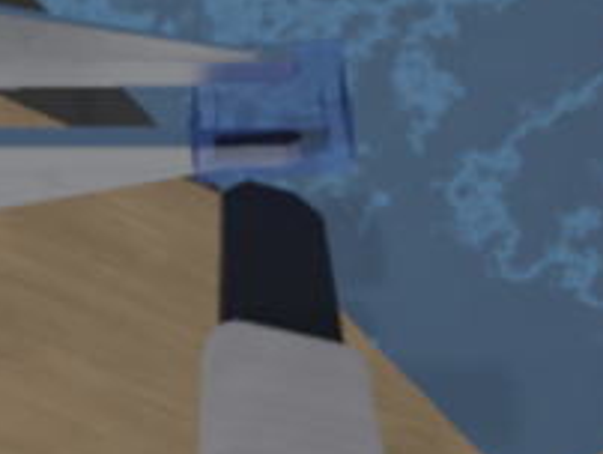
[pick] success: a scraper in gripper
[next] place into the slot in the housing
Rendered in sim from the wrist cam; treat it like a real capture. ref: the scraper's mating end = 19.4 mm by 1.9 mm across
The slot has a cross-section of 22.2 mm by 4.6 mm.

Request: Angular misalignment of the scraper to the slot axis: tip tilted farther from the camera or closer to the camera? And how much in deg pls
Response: Closer, 2°

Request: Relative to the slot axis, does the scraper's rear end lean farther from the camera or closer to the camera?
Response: Farther

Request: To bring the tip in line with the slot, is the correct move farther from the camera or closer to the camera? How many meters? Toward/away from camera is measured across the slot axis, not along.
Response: Closer, 0.0040 m

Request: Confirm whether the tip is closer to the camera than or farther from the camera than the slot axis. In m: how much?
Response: Farther, 0.0040 m

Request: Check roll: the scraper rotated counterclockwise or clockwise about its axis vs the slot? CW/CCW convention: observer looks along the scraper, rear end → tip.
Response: Clockwise

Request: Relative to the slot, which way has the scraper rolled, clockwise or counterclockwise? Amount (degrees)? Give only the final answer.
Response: Clockwise, 21°

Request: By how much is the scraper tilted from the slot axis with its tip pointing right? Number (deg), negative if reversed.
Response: -1

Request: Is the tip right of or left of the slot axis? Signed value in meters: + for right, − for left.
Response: -0.0010

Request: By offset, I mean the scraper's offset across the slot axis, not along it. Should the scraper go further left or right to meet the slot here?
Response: right

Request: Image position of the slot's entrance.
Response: (272,145)

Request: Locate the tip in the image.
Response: (269,187)

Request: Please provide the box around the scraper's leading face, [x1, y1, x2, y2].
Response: [244, 179, 295, 195]

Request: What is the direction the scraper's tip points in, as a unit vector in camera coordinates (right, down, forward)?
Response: [-0.03, -0.51, 0.86]

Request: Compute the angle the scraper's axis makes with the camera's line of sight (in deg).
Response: 29°

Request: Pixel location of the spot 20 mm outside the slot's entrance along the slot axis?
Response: (275,191)

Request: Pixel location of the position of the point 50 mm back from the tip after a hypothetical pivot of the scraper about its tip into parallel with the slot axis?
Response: (278,338)

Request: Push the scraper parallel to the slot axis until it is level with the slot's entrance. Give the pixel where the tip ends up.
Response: (268,164)
